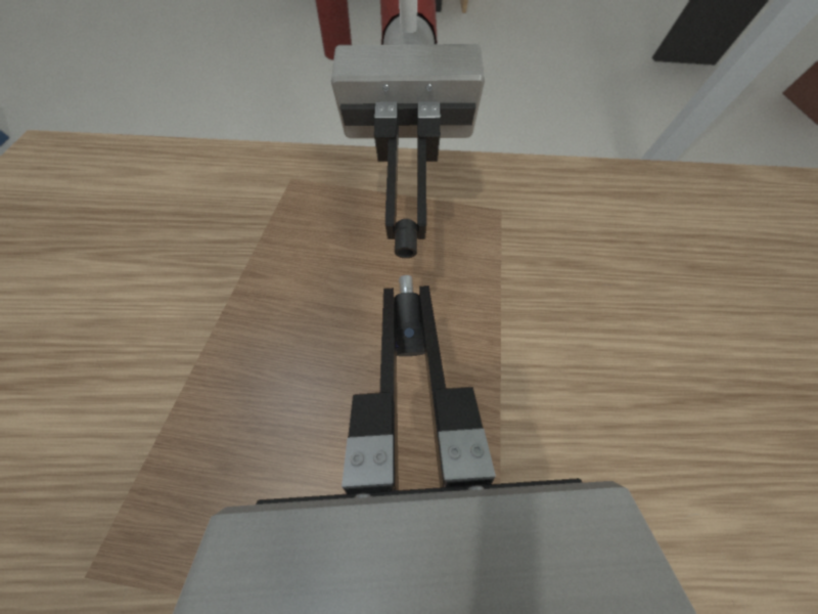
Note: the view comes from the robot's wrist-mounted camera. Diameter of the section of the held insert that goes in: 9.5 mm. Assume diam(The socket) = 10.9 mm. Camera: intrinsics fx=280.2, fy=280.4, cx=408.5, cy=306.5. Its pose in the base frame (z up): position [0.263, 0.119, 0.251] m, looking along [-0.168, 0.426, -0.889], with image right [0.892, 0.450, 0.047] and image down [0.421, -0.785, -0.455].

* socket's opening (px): [405, 253]
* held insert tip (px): [405, 278]
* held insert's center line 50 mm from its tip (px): [410, 351]
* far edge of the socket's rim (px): [405, 257]
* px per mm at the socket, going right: 1.4
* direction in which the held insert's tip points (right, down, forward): [-0.06, -0.95, 0.30]
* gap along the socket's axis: 17.6 mm
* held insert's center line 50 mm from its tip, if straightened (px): [404, 350]
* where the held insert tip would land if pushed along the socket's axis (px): [406, 255]
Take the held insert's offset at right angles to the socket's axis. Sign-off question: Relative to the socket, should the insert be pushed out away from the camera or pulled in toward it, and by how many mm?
In toward the camera, 2.6 mm
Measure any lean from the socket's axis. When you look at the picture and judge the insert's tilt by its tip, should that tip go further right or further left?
The tip should go further right.
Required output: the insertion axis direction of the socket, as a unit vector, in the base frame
[-0.44, 0.88, 0.15]
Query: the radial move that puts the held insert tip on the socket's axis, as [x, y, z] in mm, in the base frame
[-0.1, -0.5, 2.6]
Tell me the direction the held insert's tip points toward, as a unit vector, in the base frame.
[-0.51, 0.85, 0.16]
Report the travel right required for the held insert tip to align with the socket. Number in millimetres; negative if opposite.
-0.3
